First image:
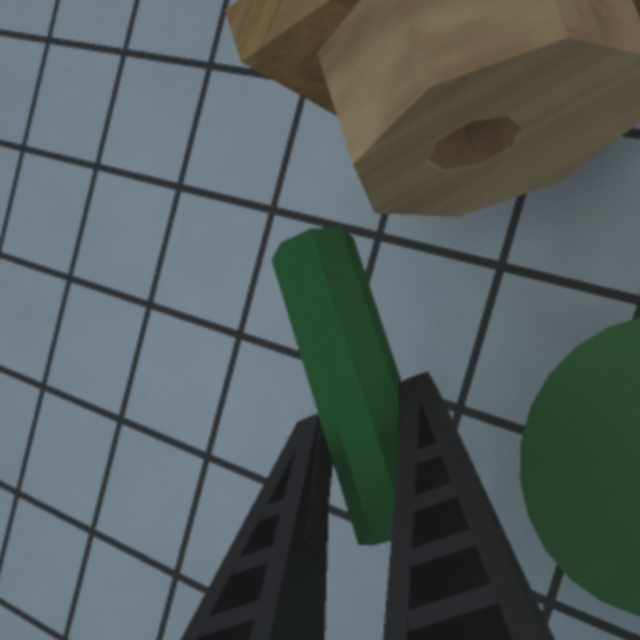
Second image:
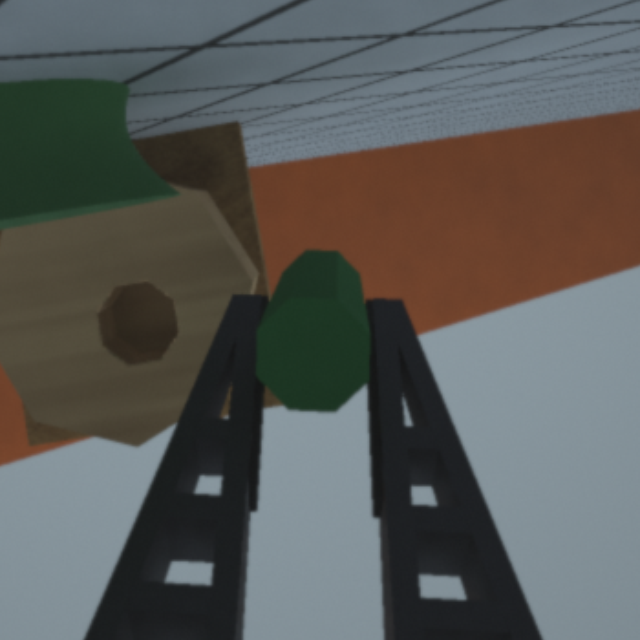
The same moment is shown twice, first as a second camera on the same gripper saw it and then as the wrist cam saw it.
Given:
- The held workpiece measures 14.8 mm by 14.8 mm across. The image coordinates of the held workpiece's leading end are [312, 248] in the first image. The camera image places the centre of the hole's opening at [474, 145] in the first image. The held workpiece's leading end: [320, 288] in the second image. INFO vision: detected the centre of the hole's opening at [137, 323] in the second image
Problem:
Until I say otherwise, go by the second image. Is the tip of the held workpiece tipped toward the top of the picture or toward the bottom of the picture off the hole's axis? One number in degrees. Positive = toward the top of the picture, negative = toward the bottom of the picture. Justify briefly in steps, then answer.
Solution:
Tip at [320, 288]
50 mm back along its center line: [314, 345]
If it were straight, that would be at [325, 326]
The difference has a component of 19.1 px toward the bottom of the picture
At about 7.38 px/mm, that's 19.1 / 7.38 = 2.6 mm
Its back end leans asin(2.6 / 50) = 3° that way, so its tip points toward the top of the picture
Answer: 3
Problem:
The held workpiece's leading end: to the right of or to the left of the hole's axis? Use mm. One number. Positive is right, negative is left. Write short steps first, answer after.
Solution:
Tip at [320, 288], hole at [137, 323]
Gap along the axis ≈ 1.8 mm
Pushed straight in, it lands at [320, 287]
Its miss has a component of 183.2 px right
Scale that way ≈ 5.11 px/mm
Offset = 183.2 / 5.11 = 35.9 mm
Answer: 35.9
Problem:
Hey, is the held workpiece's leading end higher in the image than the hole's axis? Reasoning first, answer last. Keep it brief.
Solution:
Tip at [320, 288], hole at [137, 323]
Gap along the axis ≈ 1.8 mm
Pushed straight in, it lands at [320, 287]
Its miss has a component of 37.2 px toward the top of the picture
Scale that way ≈ 5.19 px/mm
Offset = 37.2 / 5.19 = 7.2 mm
Answer: yes
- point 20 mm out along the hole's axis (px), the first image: [512, 251]
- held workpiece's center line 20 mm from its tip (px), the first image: [343, 344]
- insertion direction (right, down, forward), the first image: [-0.29, -0.93, 0.21]
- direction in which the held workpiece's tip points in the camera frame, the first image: [-0.30, -0.92, 0.26]
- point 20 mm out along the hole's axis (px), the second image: [116, 339]
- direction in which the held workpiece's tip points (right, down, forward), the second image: [0.11, 0.02, 0.99]
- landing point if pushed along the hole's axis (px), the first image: [310, 240]
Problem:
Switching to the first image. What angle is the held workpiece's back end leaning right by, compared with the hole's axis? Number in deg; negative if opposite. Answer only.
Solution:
1
